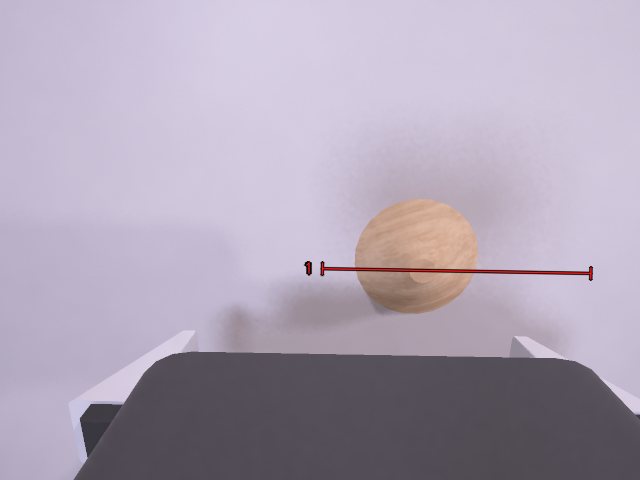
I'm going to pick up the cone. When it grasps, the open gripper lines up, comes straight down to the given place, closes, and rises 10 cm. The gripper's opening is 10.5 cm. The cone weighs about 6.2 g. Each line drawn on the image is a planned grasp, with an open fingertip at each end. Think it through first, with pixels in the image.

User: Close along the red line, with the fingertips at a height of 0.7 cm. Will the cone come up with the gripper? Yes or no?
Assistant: Open fingertips: (322, 268) and (590, 273)
Way in: clear.
The fingers overlap it by 0.6 cm from their tips.
They meet a corner or a slope.
That's too steep for friction to hold.
Answer: No
